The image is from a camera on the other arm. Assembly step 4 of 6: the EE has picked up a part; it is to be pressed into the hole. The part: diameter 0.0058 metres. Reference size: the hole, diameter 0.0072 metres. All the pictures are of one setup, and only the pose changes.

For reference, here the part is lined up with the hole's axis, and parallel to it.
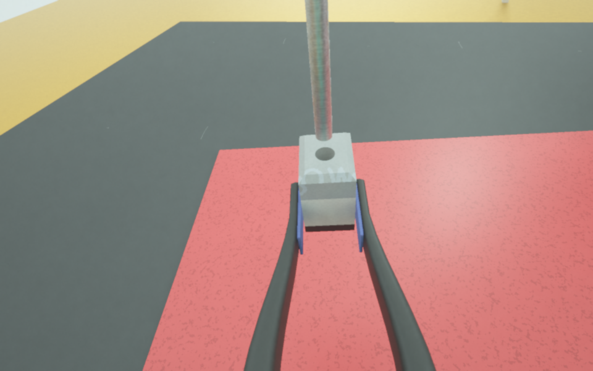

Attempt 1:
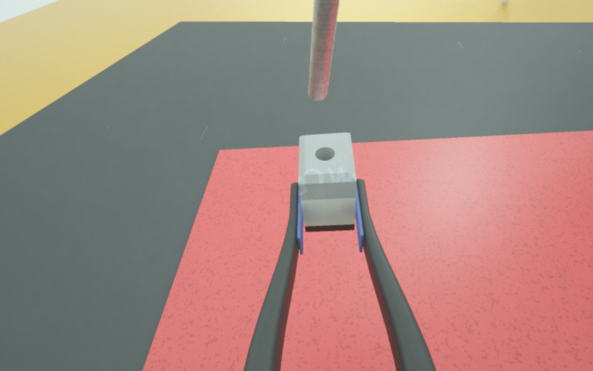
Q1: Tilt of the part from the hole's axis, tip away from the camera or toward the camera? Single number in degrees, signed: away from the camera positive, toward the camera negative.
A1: 17
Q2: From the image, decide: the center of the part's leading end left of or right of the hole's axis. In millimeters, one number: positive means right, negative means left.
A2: -1.2
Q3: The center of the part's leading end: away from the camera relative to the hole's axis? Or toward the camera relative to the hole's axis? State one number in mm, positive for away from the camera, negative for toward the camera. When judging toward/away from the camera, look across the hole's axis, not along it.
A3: 0.3
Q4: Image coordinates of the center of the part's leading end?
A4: (317, 93)
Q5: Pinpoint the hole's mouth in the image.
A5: (325, 153)
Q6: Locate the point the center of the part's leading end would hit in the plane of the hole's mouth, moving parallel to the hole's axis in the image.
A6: (321, 153)
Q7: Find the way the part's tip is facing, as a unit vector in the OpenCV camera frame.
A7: [-0.01, 0.42, 0.91]

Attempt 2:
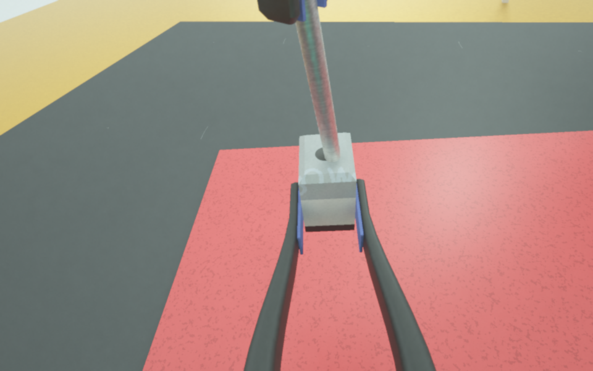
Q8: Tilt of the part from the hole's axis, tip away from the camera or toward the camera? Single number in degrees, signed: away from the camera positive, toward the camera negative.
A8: 7
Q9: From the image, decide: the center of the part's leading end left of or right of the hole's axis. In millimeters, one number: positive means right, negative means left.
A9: 2.7
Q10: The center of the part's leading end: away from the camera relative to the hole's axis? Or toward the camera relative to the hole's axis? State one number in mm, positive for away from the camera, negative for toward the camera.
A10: -2.2
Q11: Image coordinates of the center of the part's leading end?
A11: (332, 155)
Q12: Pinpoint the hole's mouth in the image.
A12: (325, 153)
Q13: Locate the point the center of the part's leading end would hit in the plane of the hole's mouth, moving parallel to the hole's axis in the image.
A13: (332, 157)
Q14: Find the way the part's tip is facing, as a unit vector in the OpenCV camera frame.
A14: [0.20, 0.56, 0.80]

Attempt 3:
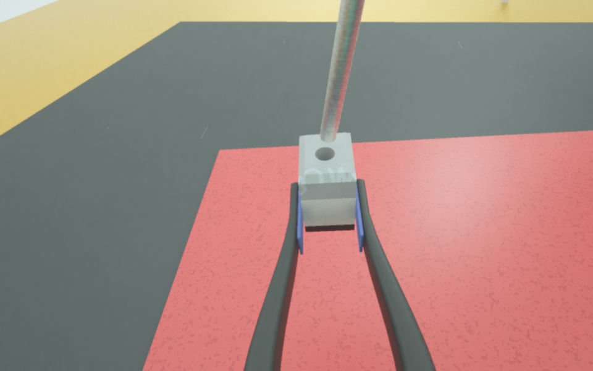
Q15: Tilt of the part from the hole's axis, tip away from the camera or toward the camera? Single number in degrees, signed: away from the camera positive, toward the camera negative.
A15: 6
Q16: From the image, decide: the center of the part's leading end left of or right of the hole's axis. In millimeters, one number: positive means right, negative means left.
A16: 1.3
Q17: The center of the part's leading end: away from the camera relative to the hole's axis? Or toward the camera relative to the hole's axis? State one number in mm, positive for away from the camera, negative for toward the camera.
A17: 2.6
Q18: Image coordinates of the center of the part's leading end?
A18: (327, 136)
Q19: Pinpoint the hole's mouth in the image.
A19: (325, 153)
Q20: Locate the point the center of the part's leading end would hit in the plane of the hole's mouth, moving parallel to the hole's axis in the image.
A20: (328, 148)
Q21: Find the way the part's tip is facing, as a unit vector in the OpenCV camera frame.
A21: [-0.05, 0.58, 0.81]

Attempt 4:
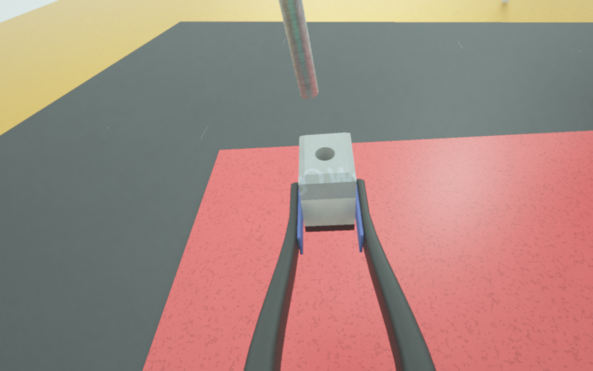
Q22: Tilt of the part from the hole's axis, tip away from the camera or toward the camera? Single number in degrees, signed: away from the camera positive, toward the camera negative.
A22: 6
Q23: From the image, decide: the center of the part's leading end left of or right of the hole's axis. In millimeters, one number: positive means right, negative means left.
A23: -3.7
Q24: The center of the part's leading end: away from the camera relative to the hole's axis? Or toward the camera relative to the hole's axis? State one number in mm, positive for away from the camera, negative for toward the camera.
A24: 2.8
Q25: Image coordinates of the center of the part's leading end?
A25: (309, 92)
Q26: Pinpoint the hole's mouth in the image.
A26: (325, 153)
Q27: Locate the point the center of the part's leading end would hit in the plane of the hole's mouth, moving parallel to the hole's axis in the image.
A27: (314, 149)
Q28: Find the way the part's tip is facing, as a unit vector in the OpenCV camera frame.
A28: [0.19, 0.57, 0.80]

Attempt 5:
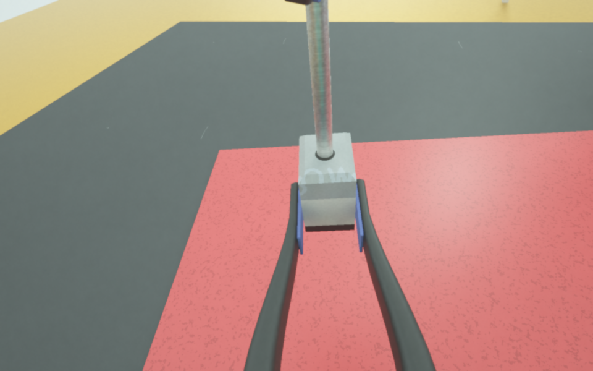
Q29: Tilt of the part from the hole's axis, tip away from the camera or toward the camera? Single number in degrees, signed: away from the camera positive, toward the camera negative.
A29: 0
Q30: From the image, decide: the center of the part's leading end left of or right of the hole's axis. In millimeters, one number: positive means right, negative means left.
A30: 0.0
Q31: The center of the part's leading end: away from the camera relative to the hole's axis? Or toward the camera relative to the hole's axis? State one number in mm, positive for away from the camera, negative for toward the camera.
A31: 0.7
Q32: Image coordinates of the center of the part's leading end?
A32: (325, 152)
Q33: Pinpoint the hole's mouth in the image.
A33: (325, 153)
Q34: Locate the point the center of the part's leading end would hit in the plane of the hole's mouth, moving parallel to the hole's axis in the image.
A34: (325, 152)
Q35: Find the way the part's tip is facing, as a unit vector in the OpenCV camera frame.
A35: [0.10, 0.66, 0.74]

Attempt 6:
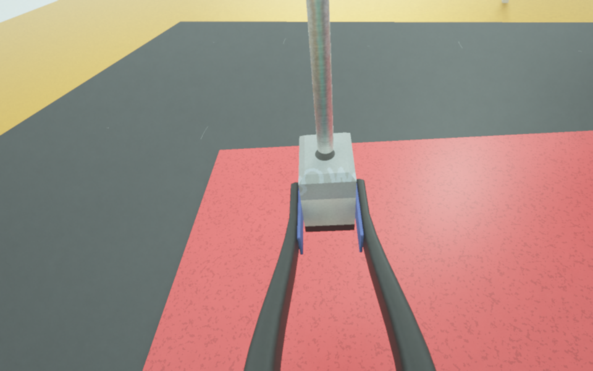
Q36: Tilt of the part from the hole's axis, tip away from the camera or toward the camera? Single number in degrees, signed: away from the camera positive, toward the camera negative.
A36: 0
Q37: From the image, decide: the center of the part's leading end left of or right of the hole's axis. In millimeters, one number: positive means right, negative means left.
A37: 0.3
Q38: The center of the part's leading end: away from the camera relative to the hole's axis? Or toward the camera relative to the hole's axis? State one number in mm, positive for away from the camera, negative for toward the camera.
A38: 0.6
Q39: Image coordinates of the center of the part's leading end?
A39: (325, 148)
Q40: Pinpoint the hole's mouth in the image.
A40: (325, 153)
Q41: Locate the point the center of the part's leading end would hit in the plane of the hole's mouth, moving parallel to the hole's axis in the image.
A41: (325, 152)
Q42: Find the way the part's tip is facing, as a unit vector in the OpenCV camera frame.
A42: [0.10, 0.66, 0.74]

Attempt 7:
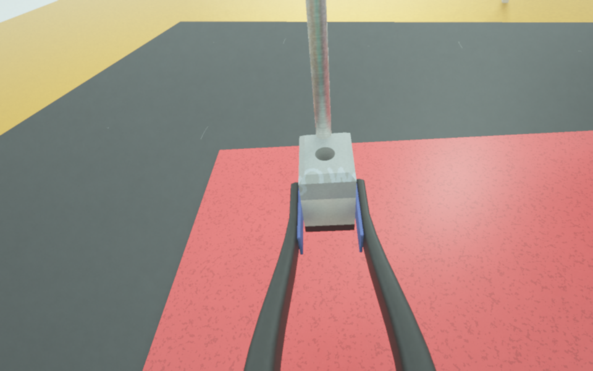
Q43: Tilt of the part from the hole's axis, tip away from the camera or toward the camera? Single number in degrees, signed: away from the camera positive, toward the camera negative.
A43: 0
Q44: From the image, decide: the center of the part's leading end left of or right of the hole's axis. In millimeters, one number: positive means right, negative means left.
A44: -0.1
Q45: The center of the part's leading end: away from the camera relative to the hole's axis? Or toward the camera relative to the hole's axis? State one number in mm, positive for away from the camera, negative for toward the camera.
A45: 10.7
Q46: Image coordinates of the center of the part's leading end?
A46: (323, 134)
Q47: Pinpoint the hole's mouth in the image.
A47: (325, 153)
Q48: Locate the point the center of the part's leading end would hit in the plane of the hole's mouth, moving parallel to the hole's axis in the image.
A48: (323, 134)
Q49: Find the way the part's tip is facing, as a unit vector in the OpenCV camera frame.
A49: [0.11, 0.67, 0.74]
